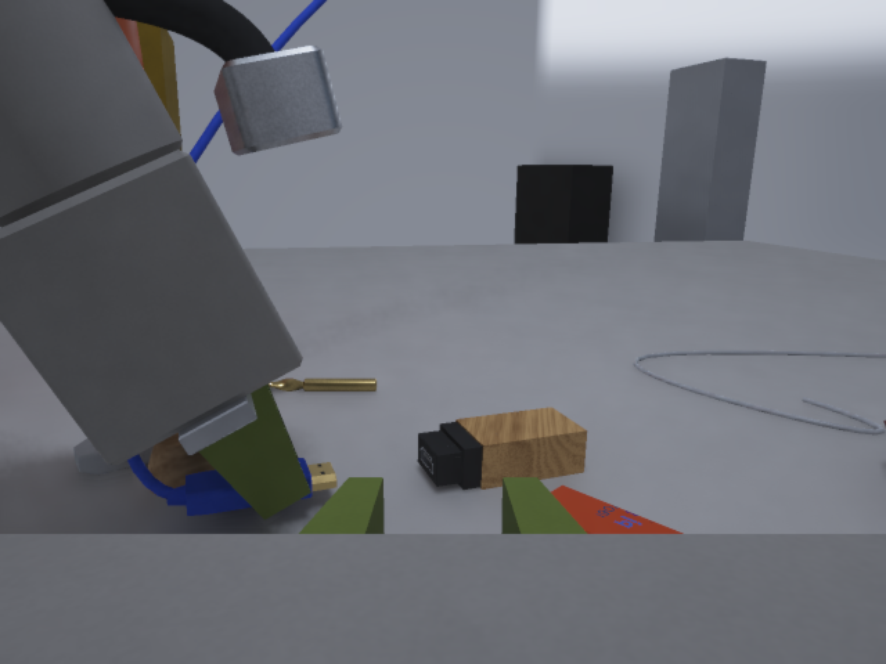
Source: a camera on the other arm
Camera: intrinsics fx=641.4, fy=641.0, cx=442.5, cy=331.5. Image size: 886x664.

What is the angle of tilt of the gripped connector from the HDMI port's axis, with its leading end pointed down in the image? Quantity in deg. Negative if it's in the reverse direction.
0
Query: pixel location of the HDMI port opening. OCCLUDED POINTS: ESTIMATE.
[426, 459]
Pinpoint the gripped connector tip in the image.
[333, 473]
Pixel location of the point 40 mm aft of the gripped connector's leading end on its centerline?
[216, 490]
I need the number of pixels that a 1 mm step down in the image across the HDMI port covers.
2.7
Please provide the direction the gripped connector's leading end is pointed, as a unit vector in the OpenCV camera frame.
[0.93, -0.07, 0.35]
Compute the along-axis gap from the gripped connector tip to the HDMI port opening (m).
0.0360 m
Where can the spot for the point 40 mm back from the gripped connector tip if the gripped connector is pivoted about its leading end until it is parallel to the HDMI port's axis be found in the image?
[216, 490]
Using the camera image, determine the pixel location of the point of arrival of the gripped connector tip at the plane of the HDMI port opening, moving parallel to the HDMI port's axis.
[426, 459]
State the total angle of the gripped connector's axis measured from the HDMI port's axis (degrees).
0 degrees
